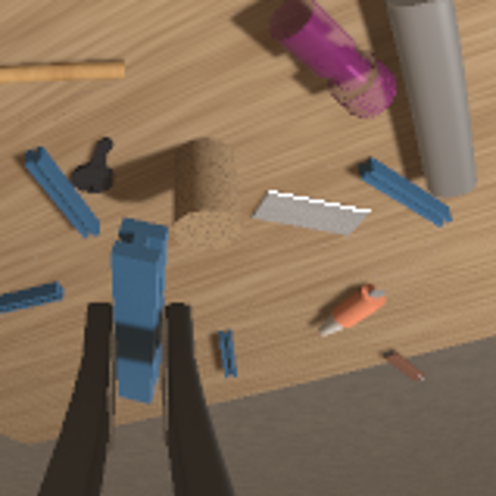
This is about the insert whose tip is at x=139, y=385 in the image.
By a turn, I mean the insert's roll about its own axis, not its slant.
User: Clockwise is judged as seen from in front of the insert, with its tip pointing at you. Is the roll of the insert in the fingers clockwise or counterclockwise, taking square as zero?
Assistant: Counterclockwise
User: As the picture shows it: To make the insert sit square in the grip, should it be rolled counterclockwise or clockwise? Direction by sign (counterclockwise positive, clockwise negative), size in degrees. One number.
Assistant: 14
